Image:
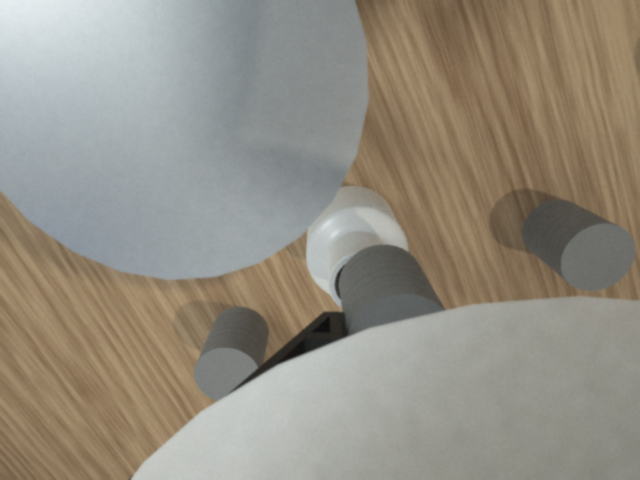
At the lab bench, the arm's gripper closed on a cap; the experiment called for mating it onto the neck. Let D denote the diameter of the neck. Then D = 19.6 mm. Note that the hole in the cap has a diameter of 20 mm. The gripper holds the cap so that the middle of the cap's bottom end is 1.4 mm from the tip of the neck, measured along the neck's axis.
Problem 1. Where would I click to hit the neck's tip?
(363, 284)
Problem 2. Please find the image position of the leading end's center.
(381, 283)
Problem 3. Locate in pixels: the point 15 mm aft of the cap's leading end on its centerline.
(389, 309)
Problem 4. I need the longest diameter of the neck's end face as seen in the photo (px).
70
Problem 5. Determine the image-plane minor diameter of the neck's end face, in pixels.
62
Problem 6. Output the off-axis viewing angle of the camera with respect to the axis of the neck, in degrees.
26
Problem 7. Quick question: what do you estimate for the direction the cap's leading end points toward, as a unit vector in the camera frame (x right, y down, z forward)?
[-0.02, -0.34, 0.94]
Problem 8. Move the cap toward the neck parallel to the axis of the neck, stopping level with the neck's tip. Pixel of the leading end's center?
(380, 281)
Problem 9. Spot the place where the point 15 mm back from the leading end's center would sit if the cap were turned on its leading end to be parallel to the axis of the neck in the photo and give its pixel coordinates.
(388, 309)
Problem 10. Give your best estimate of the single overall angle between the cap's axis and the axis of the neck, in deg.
1
